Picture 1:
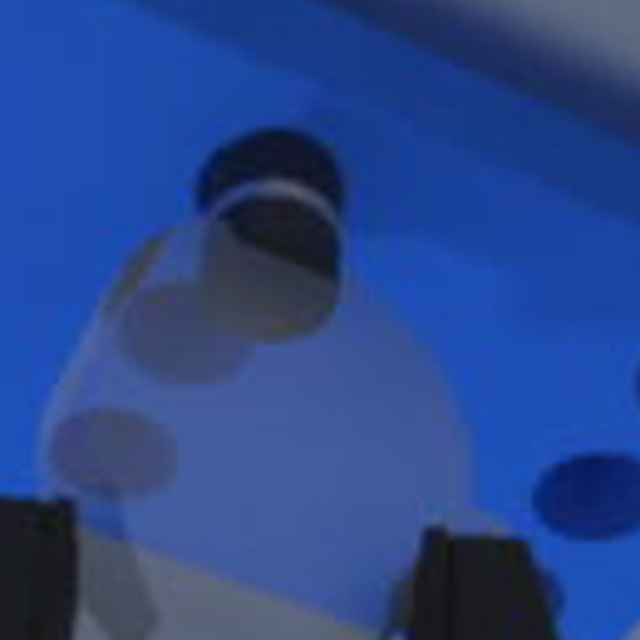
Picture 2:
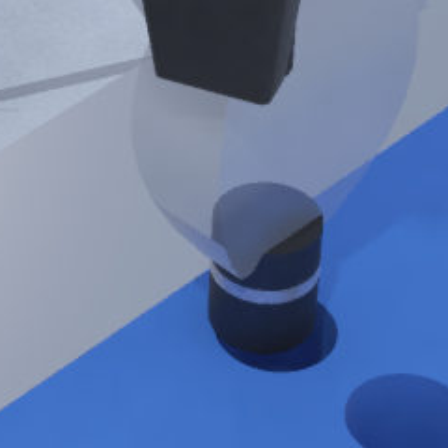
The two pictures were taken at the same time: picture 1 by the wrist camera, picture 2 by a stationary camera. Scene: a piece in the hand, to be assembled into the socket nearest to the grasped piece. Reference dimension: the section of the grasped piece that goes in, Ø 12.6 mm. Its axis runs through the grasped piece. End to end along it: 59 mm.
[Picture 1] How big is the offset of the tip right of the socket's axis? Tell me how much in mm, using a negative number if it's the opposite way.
0.6
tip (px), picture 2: [261, 318]
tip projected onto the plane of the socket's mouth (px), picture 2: [261, 321]
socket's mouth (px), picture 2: [275, 329]
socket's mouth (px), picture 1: [269, 196]
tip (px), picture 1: [277, 181]
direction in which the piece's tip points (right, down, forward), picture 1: [0.07, -0.74, 0.67]
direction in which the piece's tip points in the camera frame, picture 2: [0.05, 0.81, 0.58]
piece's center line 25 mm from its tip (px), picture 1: [262, 360]
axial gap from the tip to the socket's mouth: 0.4 mm

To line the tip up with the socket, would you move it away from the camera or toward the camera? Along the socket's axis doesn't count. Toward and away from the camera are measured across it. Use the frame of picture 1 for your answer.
away

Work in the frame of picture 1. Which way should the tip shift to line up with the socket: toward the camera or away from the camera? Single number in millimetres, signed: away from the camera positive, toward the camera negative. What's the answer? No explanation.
2.0
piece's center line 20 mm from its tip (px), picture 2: [269, 190]
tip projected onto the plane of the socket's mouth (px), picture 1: [277, 179]

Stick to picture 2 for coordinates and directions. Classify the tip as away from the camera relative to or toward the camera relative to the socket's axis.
away
